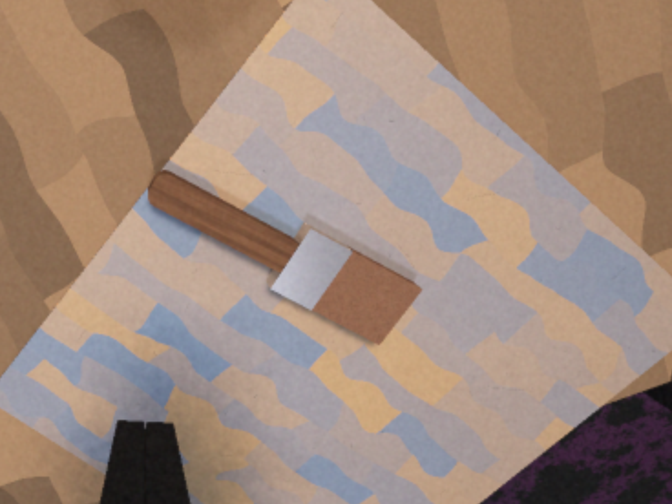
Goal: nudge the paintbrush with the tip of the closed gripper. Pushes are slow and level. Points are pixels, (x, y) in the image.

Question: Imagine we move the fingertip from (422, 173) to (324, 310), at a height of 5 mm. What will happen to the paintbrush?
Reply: It slides, and turns clockwise by about 30° (seen from above).
